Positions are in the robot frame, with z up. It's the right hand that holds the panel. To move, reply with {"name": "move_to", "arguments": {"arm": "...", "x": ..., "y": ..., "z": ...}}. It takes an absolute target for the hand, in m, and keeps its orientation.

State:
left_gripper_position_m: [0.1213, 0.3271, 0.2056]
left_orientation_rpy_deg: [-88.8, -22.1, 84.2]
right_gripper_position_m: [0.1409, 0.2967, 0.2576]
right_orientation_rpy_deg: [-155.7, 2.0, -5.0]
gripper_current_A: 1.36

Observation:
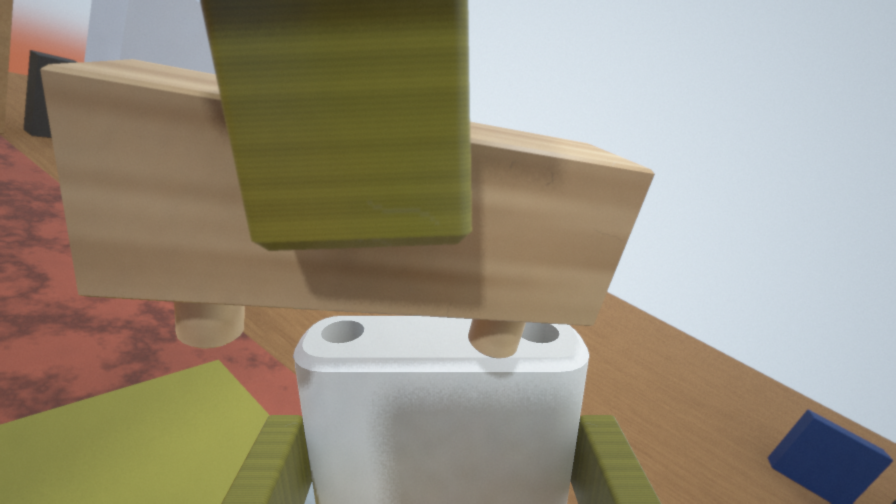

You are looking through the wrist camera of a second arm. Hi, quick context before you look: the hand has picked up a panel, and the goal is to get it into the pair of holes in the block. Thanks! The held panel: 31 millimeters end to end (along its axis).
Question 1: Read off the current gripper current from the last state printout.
1.36 A
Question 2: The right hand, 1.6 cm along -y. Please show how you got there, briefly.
Now at [0.1409, 0.2967, 0.2576]
Move by [0.0000, -0.0160, 0.0000]
x: 0.1409 + 0.0000 = 0.1409
y: 0.2967 - 0.0160 = 0.2807
z: 0.2576 + 0.0000 = 0.2576
=> {"name": "move_to", "arguments": {"arm": "right", "x": 0.1409, "y": 0.2807, "z": 0.2576}}
